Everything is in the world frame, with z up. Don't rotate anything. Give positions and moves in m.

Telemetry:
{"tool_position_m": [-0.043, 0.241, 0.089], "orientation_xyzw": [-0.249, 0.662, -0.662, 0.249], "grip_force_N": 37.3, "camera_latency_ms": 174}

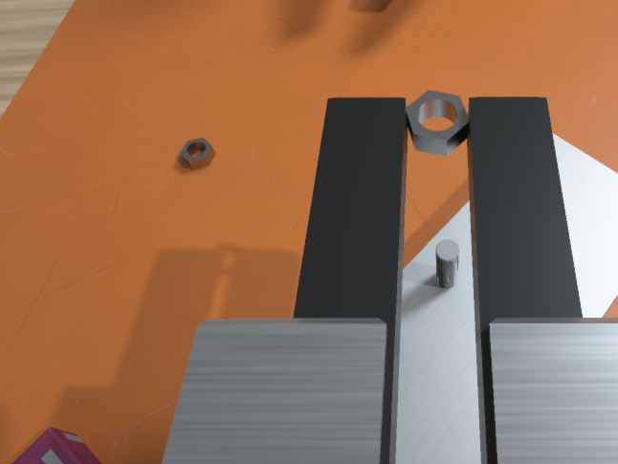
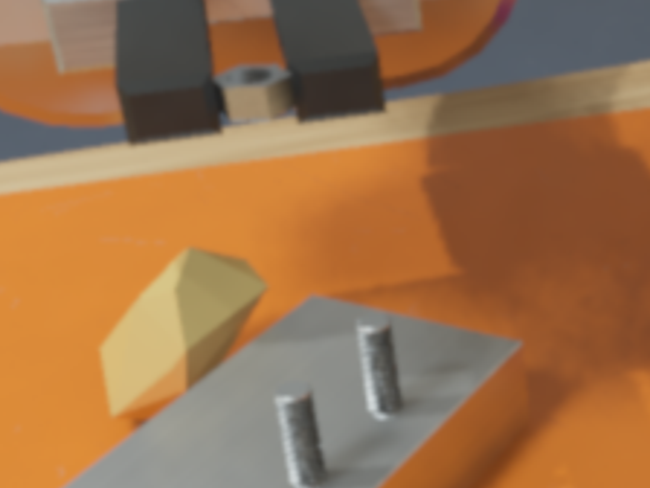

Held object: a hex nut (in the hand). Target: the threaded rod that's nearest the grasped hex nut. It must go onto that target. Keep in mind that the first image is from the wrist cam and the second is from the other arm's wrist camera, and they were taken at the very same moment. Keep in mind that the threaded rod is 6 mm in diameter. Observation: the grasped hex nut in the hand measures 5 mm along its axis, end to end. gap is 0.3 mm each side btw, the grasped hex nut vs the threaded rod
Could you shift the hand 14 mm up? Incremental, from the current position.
[0.000, 0.000, 0.014]
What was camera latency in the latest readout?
174 ms
